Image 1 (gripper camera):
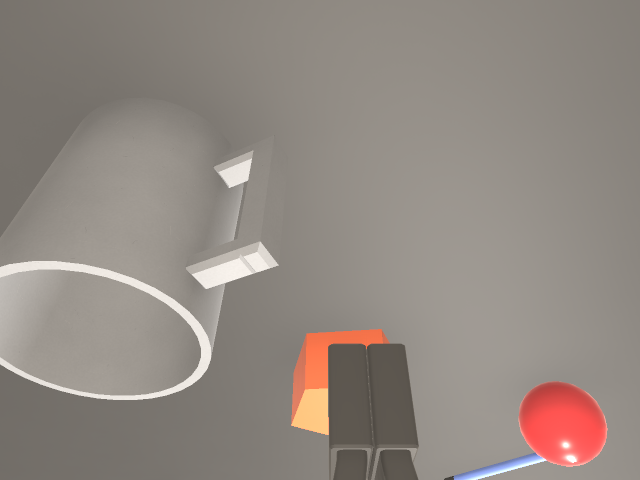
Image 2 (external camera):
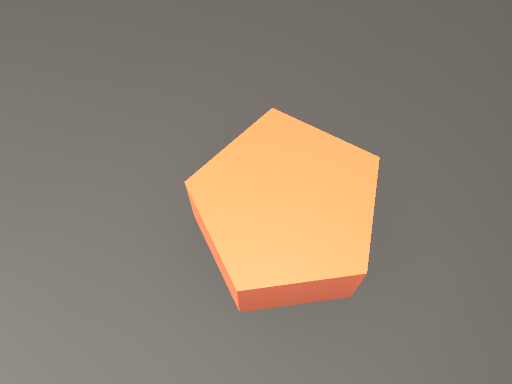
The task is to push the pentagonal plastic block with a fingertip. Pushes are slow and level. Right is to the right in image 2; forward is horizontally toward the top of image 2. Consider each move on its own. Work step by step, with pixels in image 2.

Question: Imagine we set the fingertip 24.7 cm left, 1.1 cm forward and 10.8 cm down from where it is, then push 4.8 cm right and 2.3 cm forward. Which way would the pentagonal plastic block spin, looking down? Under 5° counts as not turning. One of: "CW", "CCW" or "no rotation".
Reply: Center of mass: (285, 216)
Path: (127, 298) to (241, 246)
Looking along the push, its line passes 0.1 cm right of the center of mass.
That leaves almost no lever to turn it.
Answer: no rotation

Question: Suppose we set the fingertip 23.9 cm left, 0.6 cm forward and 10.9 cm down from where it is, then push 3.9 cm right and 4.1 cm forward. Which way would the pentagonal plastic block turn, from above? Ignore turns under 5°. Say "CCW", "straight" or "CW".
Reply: Center of mass: (285, 216)
Path: (146, 310) to (239, 217)
Looking along the push, its line passes 1.7 cm left of the center of mass.
Pushing on the left turns it clockwise.
Answer: CW

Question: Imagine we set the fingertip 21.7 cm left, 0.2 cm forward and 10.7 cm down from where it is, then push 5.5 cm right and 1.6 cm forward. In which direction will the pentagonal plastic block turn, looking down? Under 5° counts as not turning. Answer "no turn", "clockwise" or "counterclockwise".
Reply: Center of mass: (285, 216)
Path: (198, 319) to (329, 281)
Looking along the push, its line passes 3.1 cm right of the center of mass.
Pushing on the right turns it counterclockwise.
Answer: counterclockwise
